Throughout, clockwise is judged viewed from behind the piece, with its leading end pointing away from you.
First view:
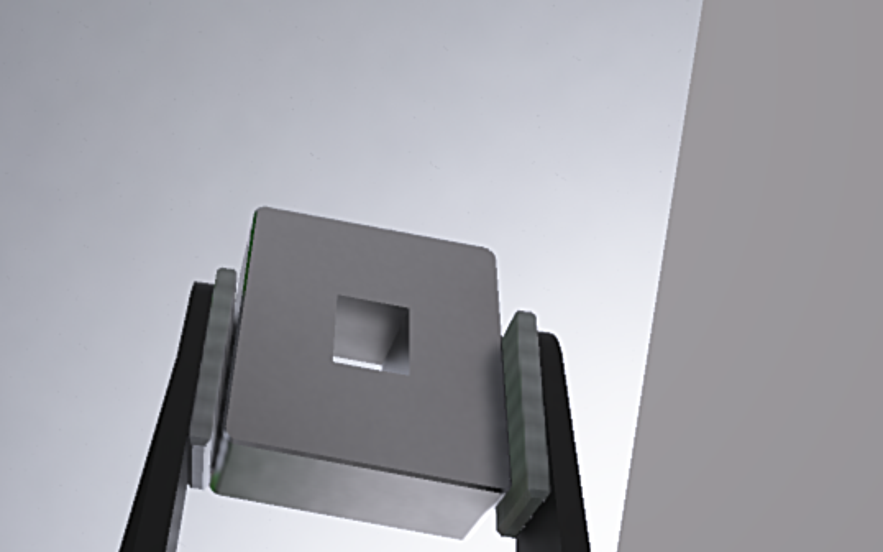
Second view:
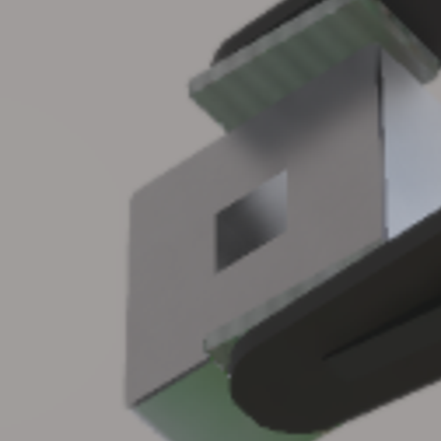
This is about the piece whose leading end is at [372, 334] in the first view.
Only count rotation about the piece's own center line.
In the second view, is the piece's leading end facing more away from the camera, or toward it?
Toward
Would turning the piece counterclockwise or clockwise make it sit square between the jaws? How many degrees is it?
0°
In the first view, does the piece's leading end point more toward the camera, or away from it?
Toward
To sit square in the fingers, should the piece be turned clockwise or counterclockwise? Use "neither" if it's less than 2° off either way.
neither
